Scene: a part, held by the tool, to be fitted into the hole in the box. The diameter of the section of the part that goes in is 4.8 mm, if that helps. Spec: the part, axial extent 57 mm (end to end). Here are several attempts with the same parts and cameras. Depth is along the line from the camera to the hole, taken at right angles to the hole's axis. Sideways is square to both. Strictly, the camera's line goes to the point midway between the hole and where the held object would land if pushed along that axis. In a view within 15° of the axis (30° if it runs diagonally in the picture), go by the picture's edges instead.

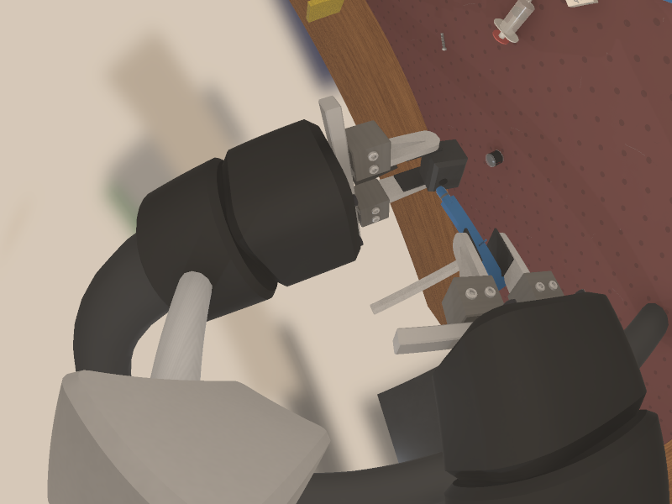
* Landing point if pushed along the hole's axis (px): (437, 184)
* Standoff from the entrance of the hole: 2 mm

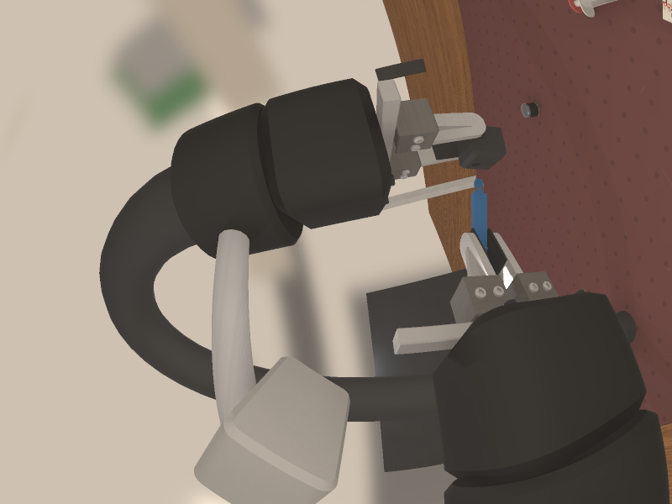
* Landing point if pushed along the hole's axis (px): (475, 163)
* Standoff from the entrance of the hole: 9 mm

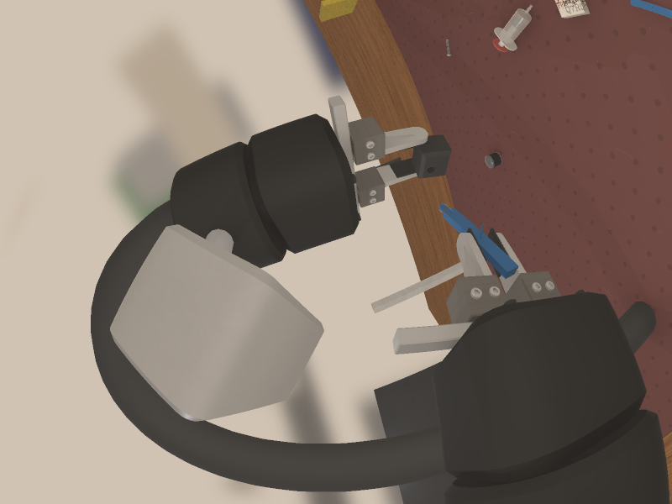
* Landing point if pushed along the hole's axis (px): (428, 173)
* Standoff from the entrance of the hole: 25 mm

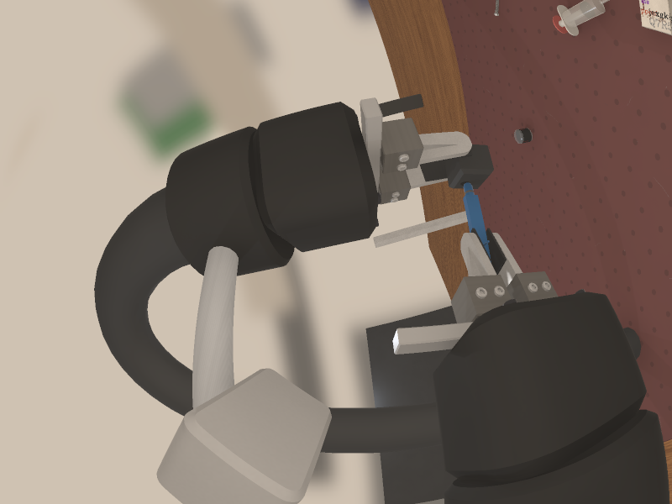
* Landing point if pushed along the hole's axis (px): (467, 183)
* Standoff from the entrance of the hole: 0 mm

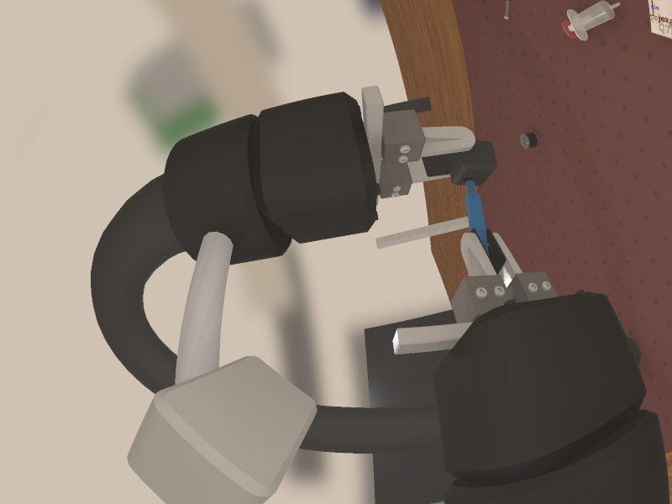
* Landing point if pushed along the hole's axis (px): (469, 180)
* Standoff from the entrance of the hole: 1 mm

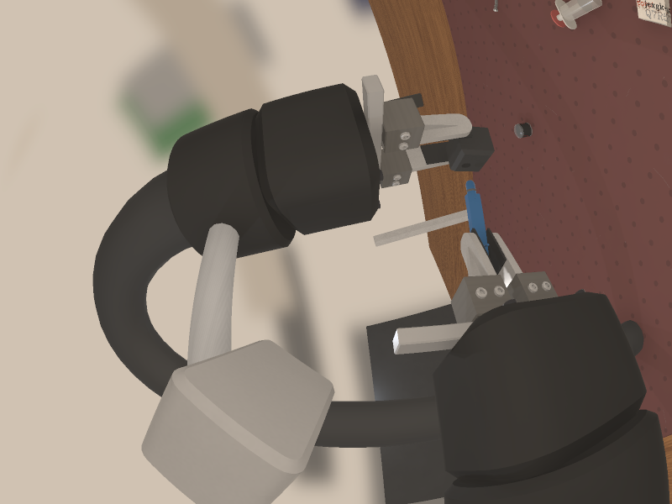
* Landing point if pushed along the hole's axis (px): (466, 165)
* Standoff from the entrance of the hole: 9 mm

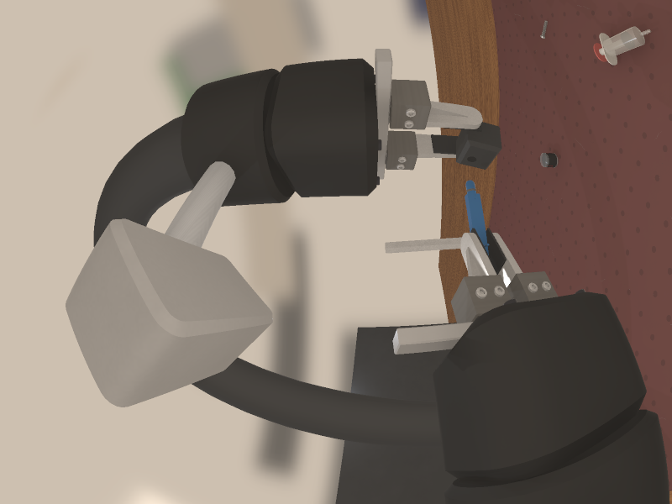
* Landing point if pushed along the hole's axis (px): (469, 162)
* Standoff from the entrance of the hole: 12 mm

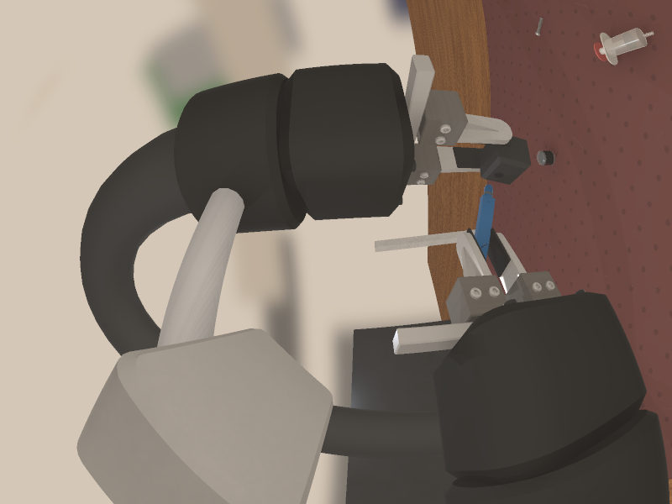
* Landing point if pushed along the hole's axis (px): (488, 184)
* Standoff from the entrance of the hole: 1 mm
